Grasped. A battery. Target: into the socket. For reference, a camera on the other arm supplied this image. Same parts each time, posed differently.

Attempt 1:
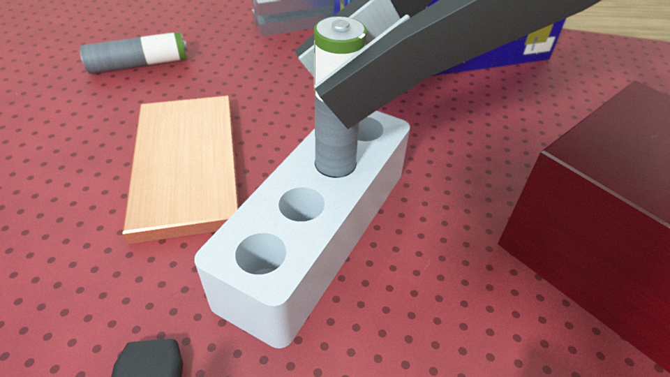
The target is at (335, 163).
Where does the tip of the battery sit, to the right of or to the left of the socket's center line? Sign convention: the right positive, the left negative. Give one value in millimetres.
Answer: 0

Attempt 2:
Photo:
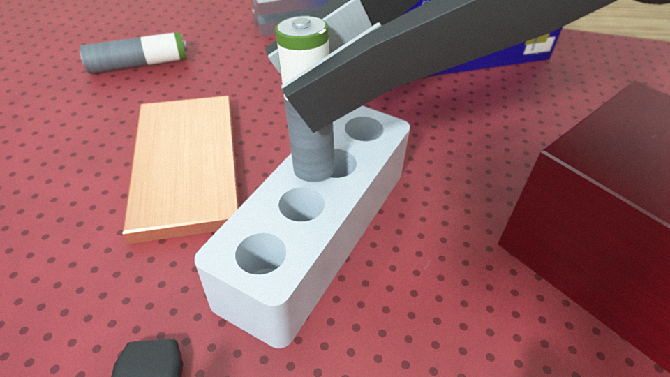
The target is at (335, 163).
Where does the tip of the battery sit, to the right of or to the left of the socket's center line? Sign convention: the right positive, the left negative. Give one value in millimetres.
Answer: -7

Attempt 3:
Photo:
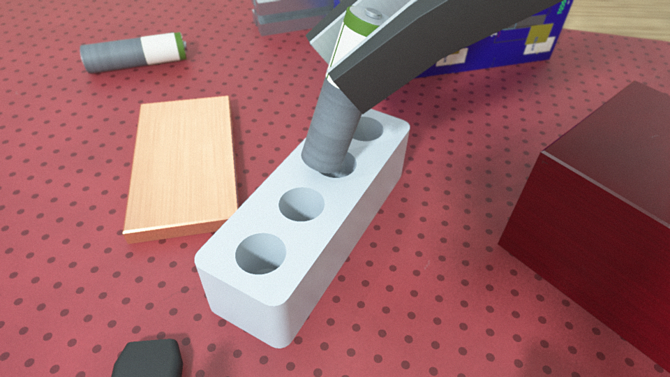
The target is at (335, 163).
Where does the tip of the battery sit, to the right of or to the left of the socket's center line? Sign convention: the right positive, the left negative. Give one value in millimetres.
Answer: -5

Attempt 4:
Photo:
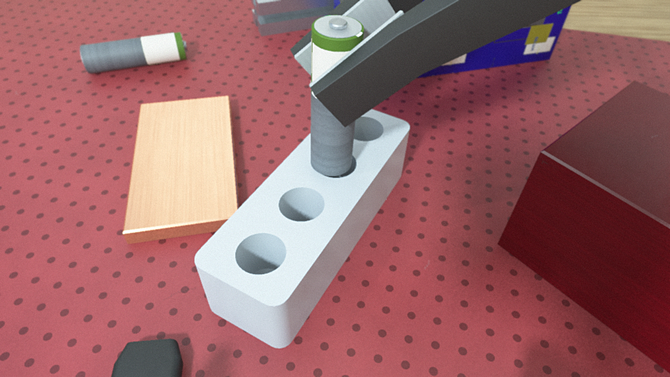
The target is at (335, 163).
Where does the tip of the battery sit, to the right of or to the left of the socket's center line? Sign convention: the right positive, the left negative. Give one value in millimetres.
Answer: -2

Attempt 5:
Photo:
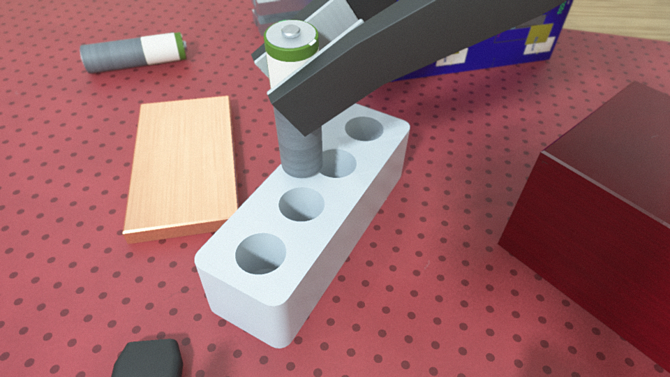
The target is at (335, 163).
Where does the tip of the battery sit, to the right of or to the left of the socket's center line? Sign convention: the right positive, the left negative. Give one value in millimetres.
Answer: -12
